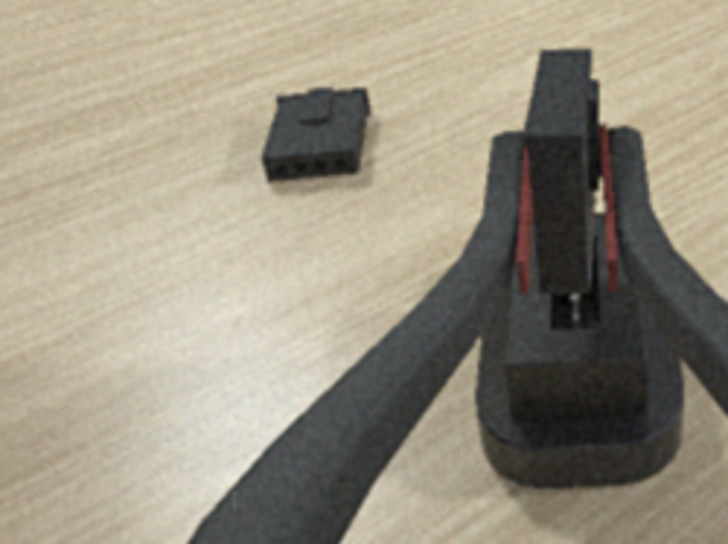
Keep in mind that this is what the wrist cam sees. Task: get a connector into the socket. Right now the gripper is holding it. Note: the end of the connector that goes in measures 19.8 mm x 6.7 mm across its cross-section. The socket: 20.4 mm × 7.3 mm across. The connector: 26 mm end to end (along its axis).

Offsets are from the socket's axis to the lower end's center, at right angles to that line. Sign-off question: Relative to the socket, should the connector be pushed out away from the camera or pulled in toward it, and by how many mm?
Out away from the camera, 3.1 mm
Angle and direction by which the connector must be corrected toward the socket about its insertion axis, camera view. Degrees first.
4° counterclockwise
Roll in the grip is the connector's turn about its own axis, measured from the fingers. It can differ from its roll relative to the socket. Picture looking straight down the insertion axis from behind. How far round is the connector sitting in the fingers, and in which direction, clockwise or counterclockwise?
4° clockwise
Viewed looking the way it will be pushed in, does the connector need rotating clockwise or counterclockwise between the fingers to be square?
counterclockwise
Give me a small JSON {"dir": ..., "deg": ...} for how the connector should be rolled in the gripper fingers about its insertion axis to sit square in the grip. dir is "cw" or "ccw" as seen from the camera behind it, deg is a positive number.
{"dir": "ccw", "deg": 4}
